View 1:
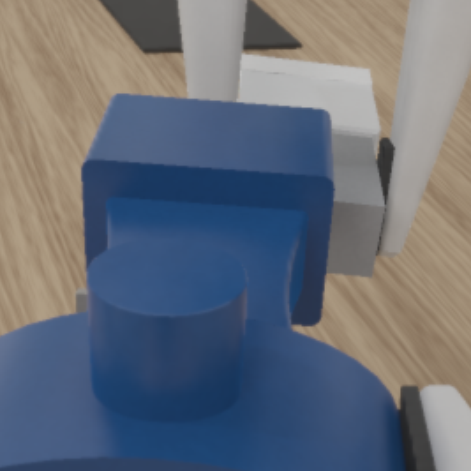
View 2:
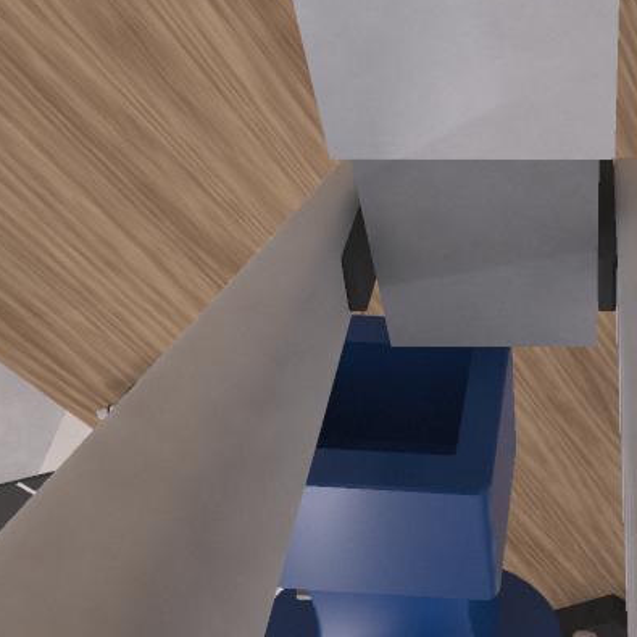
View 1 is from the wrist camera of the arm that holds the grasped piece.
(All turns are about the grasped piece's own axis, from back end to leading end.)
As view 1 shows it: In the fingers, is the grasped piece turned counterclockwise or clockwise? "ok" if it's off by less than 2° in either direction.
clockwise
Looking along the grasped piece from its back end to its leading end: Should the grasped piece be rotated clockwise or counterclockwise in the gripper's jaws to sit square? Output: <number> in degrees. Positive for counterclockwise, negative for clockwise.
4
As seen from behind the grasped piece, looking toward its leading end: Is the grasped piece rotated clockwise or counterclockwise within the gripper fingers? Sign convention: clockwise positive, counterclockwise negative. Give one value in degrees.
4
